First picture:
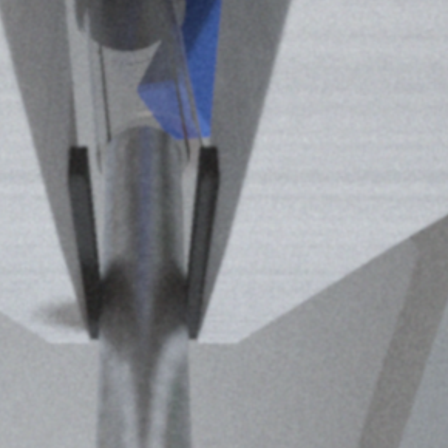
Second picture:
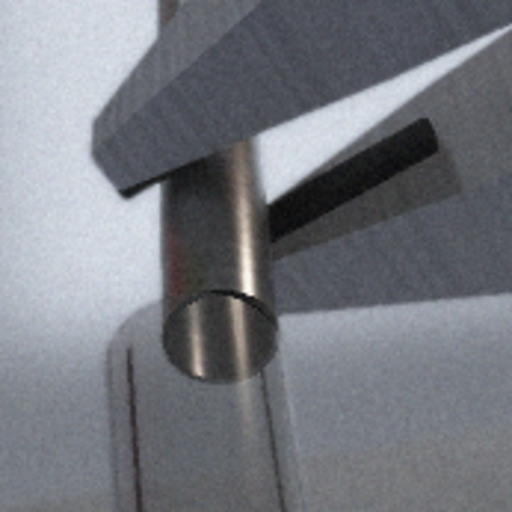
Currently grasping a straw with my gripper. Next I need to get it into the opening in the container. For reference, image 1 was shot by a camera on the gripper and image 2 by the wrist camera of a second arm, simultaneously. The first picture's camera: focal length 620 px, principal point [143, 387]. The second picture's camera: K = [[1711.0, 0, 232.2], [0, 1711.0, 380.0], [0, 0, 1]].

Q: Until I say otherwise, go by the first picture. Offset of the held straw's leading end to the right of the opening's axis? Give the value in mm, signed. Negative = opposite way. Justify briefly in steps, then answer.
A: Tip at [143, 156], opening at [149, 158]
Gap along the axis ≈ 2.1 mm
Pushed straight in, it lands at [142, 146]
Its miss has a component of 6.0 px to the left
Scale that way ≈ 7.05 px/mm
Offset = 6.0 / 7.05 = 0.9 mm
=> -0.9

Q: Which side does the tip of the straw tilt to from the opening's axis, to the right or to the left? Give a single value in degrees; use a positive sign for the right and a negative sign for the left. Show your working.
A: Tip at [143, 156]
30 mm back along its center line: [143, 343]
If it were straight, that would be at [167, 342]
The difference has a component of 23.8 px to the left
At about 8.52 px/mm, that's 23.8 / 8.52 = 2.8 mm
Its rear end leans asin(2.8 / 30) = 5° that way, so its tip points to the right
=> 5

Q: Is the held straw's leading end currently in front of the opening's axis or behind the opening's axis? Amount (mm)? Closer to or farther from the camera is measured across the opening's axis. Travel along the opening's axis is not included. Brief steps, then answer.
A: The first picture: tip at [143, 156], opening at [149, 158]
The second picture: tip at [221, 338], opening at [193, 358]
Let g be the gap along the axis, d the offset away from the first picture's camera, and s the offset to the right in the first picture
s ≈ -0.8 mm
In the first picture it looks -0.3 mm out along the axis: 0.69 g + 0.72 d = -0.3
In the second picture it looks 1.5 mm out along the axis: 0.68 g - 0.28 d + 0.68 s = 1.5
Solving: g = 2.0 mm, d = -2.4 mm
=> in front, 2.4 mm
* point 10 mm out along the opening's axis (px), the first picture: [157, 211]
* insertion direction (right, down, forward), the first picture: [-0.09, -0.89, 0.44]
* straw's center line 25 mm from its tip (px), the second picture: [211, 186]
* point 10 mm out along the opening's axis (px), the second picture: [185, 284]
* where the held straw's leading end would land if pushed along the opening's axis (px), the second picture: [223, 353]
